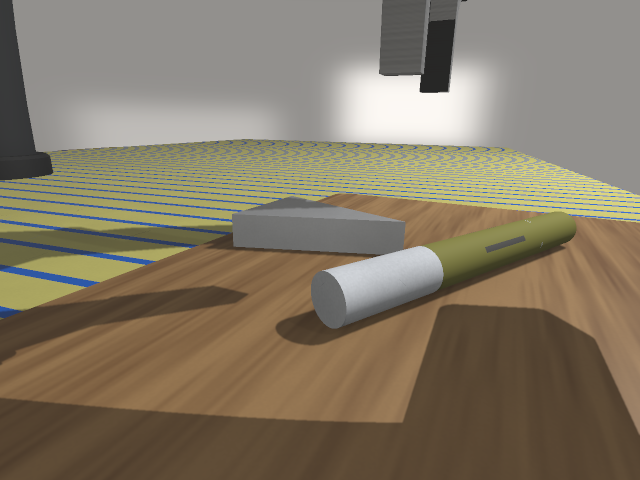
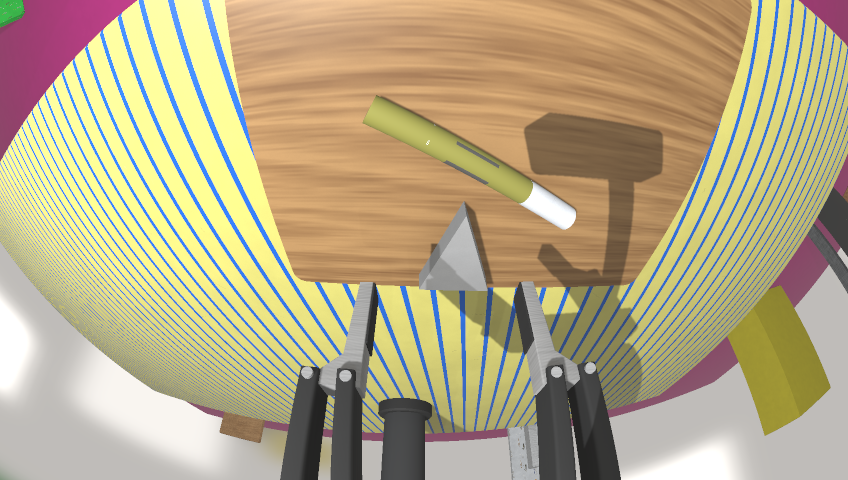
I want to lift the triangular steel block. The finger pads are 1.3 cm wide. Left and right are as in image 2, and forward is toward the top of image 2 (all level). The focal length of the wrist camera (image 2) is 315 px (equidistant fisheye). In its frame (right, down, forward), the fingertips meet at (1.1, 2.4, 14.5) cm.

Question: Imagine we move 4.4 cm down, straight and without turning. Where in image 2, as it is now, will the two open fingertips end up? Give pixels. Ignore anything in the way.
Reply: (385, 229) and (501, 230)

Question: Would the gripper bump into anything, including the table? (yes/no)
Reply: no
